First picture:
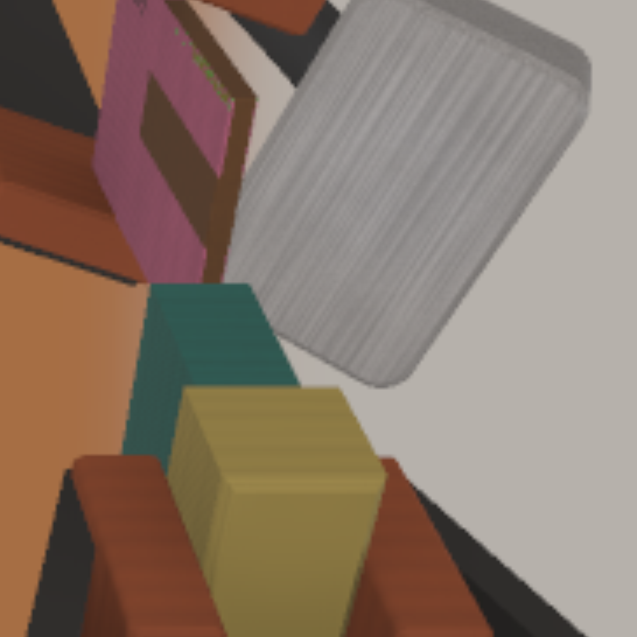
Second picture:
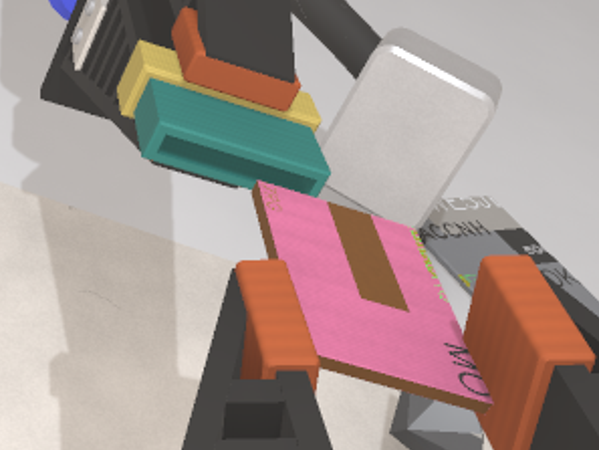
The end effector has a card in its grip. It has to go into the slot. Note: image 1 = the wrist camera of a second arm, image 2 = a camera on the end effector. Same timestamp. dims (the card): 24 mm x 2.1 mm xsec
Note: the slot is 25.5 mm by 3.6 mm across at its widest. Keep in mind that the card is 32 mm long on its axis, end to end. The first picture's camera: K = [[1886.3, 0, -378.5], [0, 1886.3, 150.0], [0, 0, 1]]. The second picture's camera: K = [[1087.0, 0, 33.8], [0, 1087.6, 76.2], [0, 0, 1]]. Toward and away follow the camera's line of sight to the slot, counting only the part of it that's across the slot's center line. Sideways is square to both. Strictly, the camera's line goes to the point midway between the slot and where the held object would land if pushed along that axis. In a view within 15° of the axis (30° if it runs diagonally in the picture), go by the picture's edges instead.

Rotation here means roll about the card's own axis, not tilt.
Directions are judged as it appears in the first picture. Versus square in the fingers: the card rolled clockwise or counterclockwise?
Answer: Counterclockwise
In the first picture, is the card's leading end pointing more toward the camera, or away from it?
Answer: Toward
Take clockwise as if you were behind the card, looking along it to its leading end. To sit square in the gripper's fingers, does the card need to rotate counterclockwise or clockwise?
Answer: Counterclockwise
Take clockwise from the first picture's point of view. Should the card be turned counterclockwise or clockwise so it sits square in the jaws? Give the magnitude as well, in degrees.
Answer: Clockwise, 19.8°
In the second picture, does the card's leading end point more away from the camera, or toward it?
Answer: Away
